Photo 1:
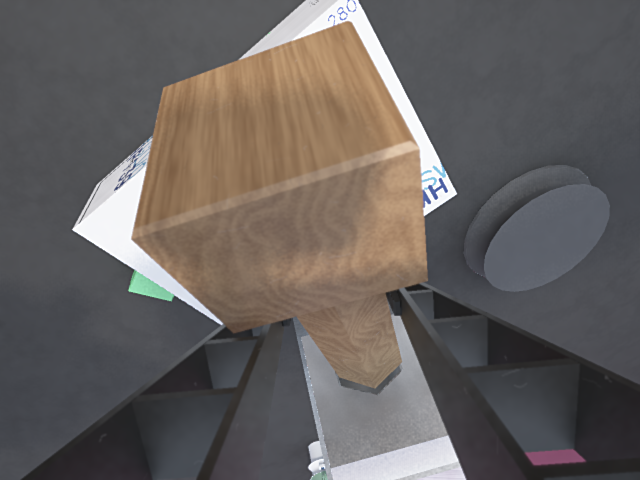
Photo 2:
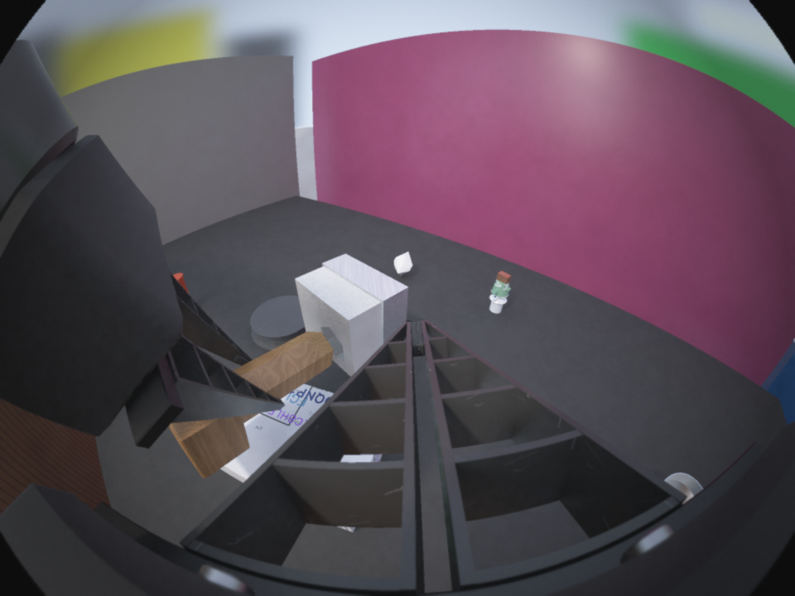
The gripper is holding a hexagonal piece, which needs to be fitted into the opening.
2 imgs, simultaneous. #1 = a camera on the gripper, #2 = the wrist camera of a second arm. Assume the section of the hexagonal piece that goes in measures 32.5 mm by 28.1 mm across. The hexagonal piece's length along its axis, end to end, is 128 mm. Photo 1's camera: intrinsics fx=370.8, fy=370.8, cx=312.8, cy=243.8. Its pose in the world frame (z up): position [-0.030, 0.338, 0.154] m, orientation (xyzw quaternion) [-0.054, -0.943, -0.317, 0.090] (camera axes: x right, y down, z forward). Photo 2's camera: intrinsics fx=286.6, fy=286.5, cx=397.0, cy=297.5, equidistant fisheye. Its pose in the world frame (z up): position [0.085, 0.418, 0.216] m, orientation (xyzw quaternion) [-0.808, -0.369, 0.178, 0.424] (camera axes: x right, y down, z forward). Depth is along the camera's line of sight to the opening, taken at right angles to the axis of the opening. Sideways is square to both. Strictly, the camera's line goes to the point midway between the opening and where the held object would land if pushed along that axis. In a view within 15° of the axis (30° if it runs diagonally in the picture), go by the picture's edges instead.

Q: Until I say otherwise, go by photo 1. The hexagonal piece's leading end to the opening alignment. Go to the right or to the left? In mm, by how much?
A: Left, 0.7 mm
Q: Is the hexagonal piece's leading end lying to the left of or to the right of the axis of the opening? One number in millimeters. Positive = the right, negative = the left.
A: +0.7
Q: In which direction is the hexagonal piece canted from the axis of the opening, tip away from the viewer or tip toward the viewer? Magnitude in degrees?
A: Away, 15 deg
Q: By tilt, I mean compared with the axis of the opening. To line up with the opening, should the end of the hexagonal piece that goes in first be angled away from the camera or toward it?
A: toward
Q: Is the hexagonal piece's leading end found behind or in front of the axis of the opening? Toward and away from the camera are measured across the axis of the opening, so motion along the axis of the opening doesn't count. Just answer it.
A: In front
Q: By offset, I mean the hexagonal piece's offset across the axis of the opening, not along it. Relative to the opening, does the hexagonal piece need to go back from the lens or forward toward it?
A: Back from the lens, 3.0 mm.
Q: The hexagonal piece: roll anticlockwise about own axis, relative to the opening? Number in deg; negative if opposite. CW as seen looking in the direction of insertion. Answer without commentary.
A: -6
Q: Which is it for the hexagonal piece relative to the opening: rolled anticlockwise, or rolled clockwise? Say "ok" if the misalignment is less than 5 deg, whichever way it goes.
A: Clockwise
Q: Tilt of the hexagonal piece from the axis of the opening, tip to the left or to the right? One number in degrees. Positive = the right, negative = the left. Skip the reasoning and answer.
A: +8
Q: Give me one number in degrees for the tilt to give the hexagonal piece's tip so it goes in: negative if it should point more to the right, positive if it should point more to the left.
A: +8°
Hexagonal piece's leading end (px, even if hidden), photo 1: (366, 352)
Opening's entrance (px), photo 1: (365, 361)
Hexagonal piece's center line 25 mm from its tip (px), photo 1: (356, 330)
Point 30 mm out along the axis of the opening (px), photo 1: (363, 320)
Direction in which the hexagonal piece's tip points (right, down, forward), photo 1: [0.27, 0.58, 0.77]
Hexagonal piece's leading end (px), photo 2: (320, 347)
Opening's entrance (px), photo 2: (332, 343)
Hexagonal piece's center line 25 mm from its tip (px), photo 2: (297, 361)
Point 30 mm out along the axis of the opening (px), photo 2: (301, 361)
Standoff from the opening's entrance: 11.2 mm
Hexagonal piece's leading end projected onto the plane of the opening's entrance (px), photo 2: (331, 340)
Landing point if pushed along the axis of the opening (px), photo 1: (367, 367)
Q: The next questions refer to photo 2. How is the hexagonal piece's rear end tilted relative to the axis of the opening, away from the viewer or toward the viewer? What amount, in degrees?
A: Toward, 17 deg
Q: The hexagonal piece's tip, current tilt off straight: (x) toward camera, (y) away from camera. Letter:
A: y
